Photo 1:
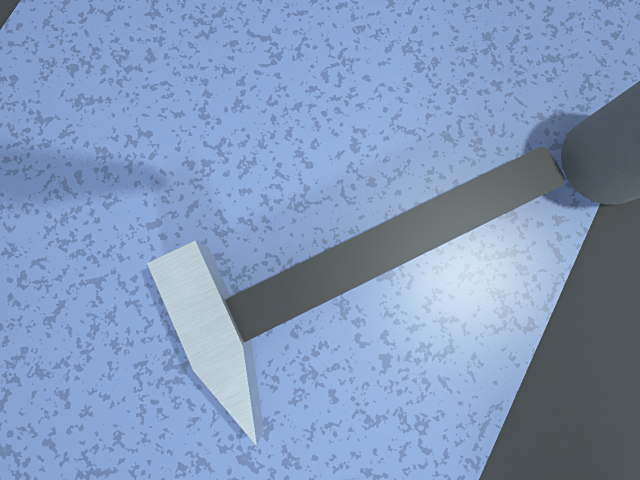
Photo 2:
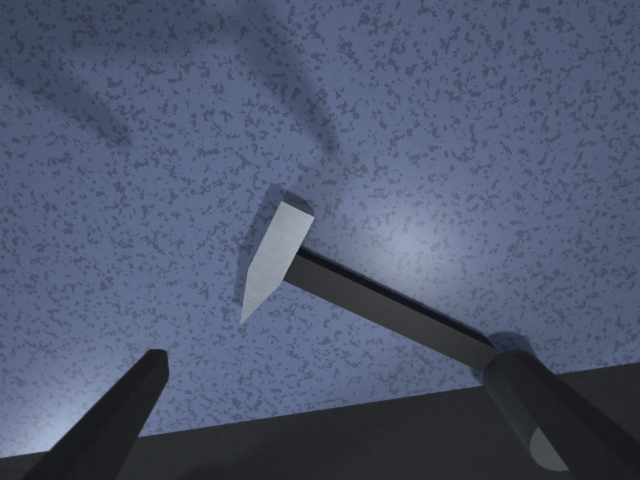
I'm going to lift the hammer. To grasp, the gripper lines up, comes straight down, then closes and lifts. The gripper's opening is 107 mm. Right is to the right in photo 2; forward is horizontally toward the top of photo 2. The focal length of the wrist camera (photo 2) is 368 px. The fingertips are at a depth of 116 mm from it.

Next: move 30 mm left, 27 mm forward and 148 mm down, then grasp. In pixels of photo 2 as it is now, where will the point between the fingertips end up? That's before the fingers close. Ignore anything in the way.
[281, 199]

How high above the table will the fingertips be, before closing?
10 mm

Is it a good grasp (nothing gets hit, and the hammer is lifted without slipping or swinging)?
No

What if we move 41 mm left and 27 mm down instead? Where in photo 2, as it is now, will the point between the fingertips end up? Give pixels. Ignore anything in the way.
[228, 323]

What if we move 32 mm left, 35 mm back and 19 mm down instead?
[252, 416]
